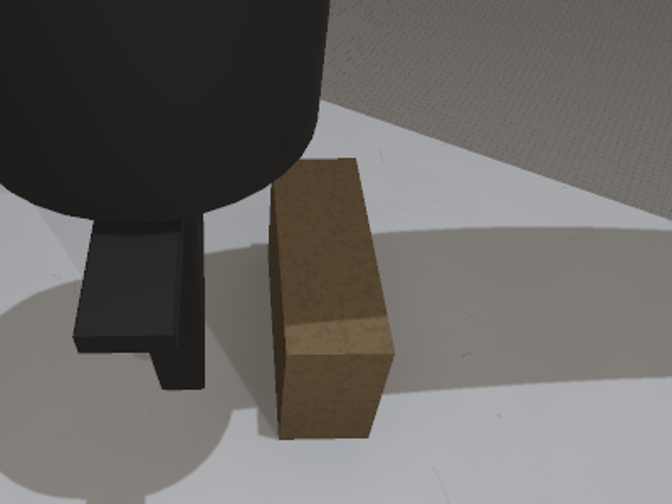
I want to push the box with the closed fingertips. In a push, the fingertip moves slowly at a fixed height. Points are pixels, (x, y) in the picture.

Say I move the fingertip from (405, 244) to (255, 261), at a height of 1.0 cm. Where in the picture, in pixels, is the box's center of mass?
(318, 294)

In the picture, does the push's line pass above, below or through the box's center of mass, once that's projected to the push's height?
Above it

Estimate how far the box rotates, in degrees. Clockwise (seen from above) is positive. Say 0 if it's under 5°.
-46
